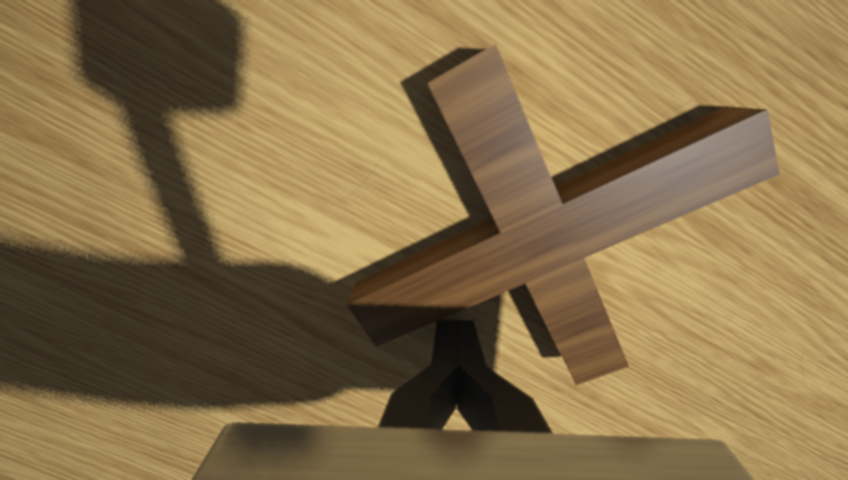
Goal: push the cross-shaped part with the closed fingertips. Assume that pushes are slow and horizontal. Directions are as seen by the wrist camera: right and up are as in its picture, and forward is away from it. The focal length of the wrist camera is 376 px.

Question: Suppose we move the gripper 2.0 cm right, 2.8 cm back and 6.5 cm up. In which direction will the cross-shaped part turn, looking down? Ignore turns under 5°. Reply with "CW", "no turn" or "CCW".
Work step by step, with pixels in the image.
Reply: The push goes from [454, 340] to [518, 176].
In the image, it goes mostly up.
The center of mass is at [536, 236]. Projected to the push's height, it's at [534, 232].
The push's line passes left of the center of mass.
Pushing up, left of the center of mass, turns it clockwise.
Answer: CW
